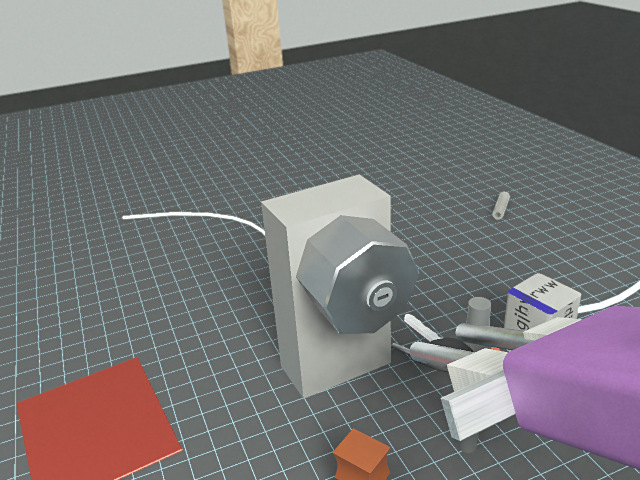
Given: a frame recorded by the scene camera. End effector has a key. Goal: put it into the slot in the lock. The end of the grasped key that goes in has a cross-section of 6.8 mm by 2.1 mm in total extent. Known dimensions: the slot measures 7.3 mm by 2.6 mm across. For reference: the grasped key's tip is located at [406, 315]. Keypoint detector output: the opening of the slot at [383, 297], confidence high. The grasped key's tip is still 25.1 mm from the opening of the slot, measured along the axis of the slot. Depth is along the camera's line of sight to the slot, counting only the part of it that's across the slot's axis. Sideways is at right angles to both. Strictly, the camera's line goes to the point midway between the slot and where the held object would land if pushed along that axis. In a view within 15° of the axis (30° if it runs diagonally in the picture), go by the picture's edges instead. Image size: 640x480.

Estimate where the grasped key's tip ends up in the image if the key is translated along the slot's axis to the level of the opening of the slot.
[381, 292]

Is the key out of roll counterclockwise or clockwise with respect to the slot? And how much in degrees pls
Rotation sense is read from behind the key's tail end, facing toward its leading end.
Hard to tell from this view: somewhere between 32° clockwise and 3° clockwise. I'd look again from closer, or from another side.

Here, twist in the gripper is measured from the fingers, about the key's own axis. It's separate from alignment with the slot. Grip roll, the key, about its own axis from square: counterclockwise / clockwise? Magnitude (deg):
Can't tell exactly from this view: somewhere between 19° clockwise and 10° counterclockwise. A closer look or another angle would help.

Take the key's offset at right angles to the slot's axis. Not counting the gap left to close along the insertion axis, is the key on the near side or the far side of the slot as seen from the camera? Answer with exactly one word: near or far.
near

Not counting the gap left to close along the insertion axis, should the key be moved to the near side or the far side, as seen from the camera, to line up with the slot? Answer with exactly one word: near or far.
far

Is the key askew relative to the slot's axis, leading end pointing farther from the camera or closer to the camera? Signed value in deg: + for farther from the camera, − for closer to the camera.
+6

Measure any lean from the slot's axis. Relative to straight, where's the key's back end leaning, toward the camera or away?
It's leaning toward the camera.

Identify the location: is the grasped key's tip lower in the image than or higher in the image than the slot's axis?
higher

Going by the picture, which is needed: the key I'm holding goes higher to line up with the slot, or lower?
lower
